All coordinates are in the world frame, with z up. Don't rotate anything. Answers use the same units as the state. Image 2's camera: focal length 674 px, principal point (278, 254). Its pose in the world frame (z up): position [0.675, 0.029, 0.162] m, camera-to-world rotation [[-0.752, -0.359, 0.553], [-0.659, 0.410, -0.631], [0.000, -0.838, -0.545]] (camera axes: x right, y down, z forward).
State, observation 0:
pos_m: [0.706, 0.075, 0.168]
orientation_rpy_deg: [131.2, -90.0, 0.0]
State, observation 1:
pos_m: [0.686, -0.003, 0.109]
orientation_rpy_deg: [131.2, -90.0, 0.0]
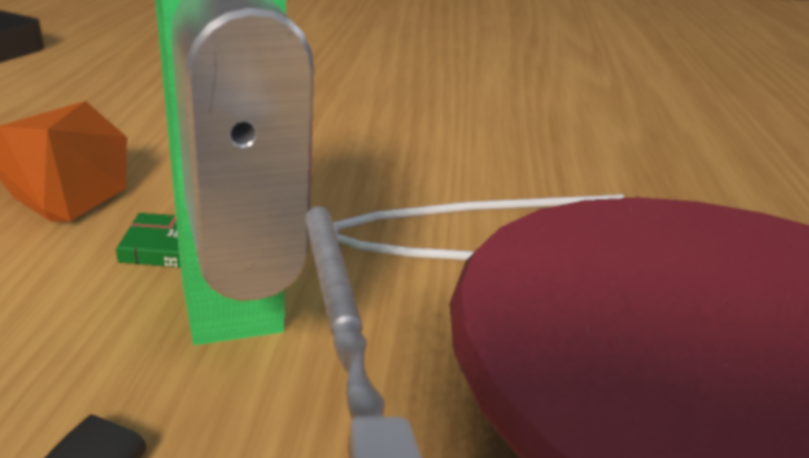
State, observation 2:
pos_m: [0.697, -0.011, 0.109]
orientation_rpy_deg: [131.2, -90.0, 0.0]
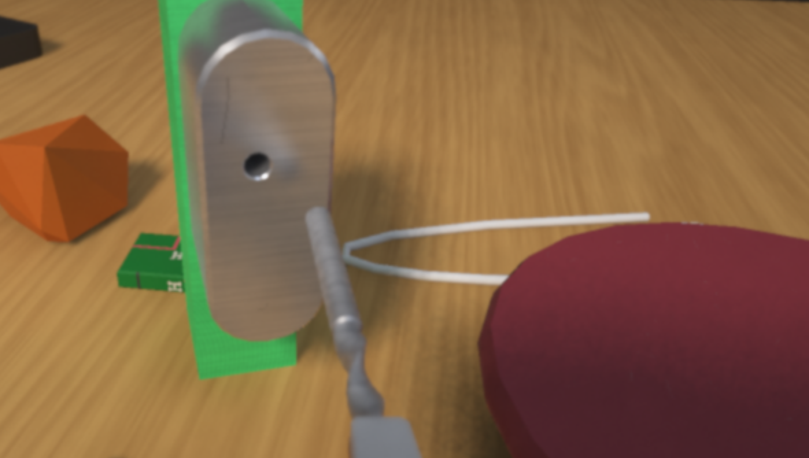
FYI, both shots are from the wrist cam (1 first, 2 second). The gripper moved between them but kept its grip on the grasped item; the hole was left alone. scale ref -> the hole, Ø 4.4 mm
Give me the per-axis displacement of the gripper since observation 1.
[0.011, -0.008, 0.000]
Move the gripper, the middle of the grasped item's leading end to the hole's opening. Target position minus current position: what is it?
[0.012, 0.001, 0.005]
